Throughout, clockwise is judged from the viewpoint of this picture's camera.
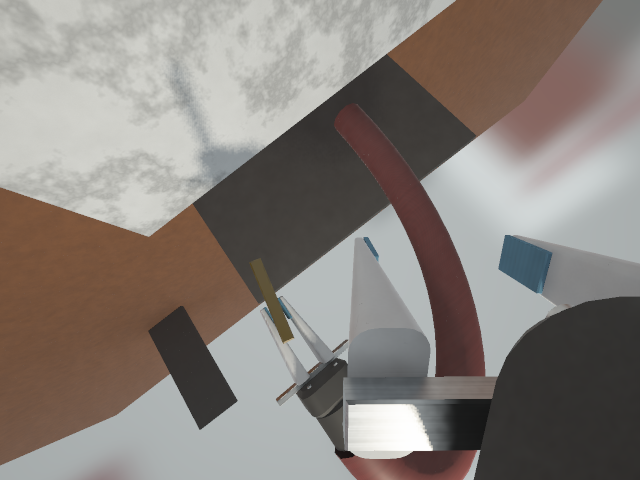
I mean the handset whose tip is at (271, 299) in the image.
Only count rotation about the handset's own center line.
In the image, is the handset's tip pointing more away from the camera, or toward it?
toward

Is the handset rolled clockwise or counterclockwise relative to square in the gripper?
clockwise
